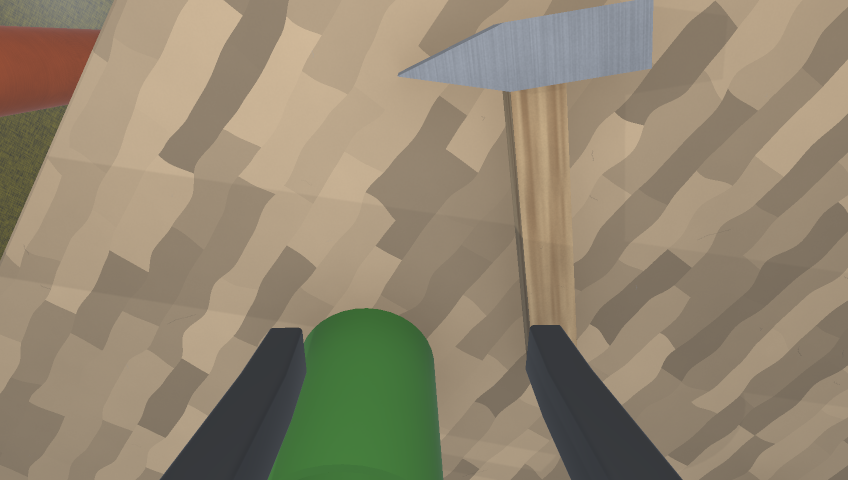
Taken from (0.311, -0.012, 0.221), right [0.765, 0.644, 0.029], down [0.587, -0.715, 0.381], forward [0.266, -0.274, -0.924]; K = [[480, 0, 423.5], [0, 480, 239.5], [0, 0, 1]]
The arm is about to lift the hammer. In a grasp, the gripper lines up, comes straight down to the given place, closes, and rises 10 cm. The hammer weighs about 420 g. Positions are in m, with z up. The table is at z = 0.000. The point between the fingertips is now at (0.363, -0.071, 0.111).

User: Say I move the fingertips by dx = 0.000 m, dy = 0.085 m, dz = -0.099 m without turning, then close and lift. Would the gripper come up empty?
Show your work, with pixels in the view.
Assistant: Open fingertips: (471, 74) and (617, 75)
Their height above the table: 0.012 m
Way in: a finger hits the hammer at (634, 57).
Answer: Yes.
